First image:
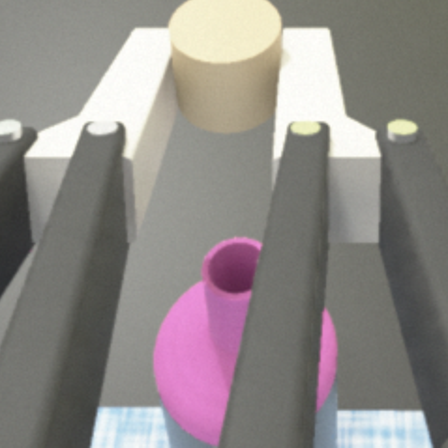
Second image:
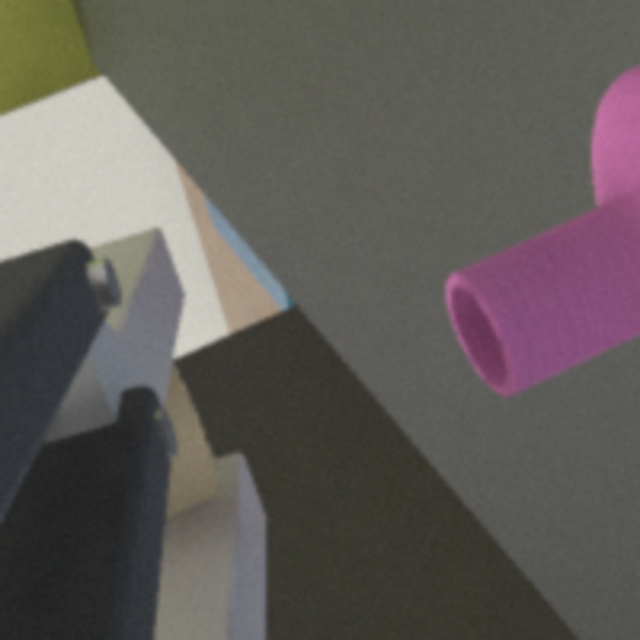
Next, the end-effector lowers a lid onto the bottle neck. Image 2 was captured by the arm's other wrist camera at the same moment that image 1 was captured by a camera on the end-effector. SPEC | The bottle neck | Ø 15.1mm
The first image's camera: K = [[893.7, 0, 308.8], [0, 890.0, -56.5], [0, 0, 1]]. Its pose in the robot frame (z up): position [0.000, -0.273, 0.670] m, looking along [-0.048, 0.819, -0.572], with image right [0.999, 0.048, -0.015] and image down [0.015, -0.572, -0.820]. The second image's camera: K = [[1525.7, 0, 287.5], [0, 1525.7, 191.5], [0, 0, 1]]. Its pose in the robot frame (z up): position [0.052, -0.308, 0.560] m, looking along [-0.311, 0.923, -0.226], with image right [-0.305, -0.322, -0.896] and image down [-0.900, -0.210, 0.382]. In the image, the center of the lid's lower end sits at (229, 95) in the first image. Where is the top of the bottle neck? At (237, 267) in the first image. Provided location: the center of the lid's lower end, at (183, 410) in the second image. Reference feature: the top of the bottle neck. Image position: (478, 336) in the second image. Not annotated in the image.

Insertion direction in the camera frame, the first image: [0.01, 0.82, 0.57]
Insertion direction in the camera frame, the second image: [0.90, -0.38, 0.23]
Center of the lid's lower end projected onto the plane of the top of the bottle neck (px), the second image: (416, 304)
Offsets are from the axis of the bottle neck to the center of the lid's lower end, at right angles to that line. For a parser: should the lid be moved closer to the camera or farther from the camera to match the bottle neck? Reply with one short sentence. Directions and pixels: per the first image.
It should be moved closer to the camera.
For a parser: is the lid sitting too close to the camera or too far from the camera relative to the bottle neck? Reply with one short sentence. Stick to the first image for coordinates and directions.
It is too far from the camera.
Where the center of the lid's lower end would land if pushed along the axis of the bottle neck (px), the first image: (239, 196)
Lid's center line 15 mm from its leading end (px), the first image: (226, 40)
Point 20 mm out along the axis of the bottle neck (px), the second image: (320, 409)
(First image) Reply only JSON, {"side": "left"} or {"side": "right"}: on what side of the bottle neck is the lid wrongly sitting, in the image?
{"side": "right"}
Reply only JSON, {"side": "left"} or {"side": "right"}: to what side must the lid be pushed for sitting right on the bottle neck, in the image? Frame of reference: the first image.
{"side": "left"}
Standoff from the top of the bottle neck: 31.8 mm
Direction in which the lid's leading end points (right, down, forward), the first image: [0.00, 0.82, 0.57]
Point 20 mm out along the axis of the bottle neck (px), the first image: (231, 205)
